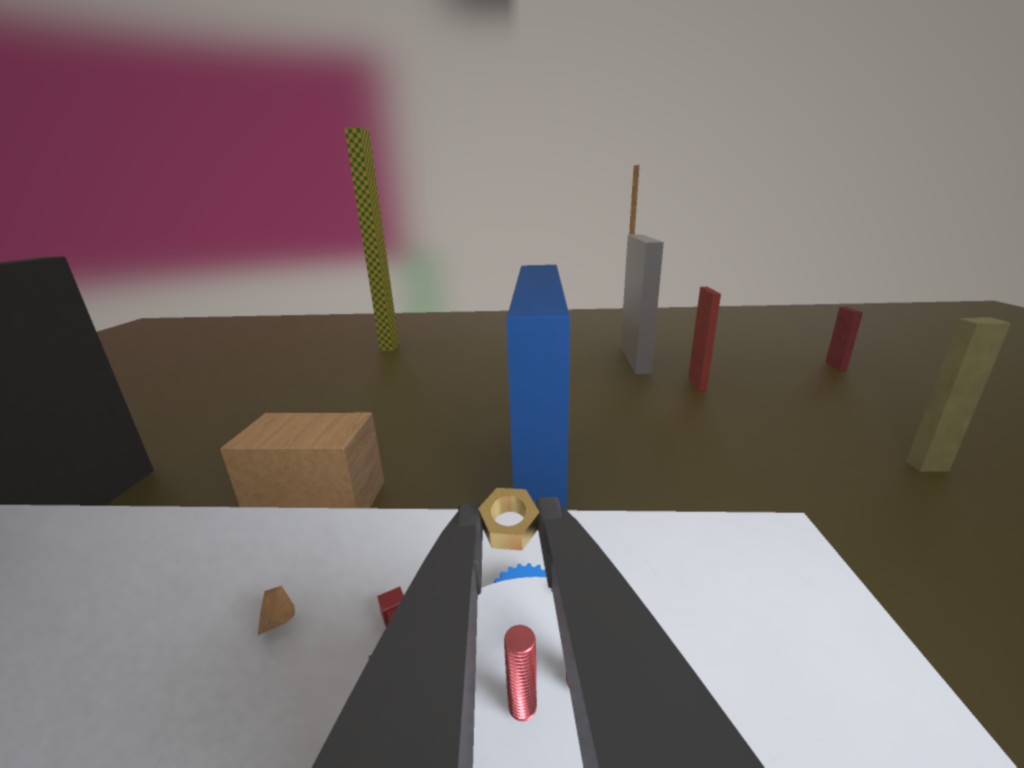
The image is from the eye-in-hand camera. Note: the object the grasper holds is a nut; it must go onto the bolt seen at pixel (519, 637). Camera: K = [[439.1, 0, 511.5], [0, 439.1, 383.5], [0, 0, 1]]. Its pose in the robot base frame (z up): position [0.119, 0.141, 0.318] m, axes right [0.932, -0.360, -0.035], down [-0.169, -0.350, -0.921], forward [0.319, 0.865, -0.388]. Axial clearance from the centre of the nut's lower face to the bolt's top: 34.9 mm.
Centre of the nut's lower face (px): (509, 526)
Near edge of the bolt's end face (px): (520, 652)
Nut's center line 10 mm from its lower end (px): (508, 510)
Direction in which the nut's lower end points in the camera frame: [0.04, 0.78, 0.63]
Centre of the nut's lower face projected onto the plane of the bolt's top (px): (512, 594)
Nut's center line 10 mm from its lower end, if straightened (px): (508, 504)
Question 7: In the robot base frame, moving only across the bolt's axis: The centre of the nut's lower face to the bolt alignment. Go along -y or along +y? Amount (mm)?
18.7 mm -y
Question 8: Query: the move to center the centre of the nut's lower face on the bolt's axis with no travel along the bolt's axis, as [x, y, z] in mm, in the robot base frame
[-4.6, -18.7, 0.0]
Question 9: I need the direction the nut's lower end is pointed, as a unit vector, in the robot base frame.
[0.11, 0.26, -0.96]
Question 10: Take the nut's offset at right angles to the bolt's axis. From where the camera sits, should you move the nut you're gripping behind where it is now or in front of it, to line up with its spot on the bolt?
In front
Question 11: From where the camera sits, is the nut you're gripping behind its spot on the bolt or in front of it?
Behind
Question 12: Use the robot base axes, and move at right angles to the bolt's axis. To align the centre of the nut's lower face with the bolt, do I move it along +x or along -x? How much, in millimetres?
4.6 mm -x
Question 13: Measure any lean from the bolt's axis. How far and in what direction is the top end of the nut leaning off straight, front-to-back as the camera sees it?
16° toward the camera
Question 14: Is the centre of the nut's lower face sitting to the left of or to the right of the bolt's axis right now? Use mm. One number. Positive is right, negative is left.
-1.9
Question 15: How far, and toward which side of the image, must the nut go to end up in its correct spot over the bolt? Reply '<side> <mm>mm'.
right 1.9mm
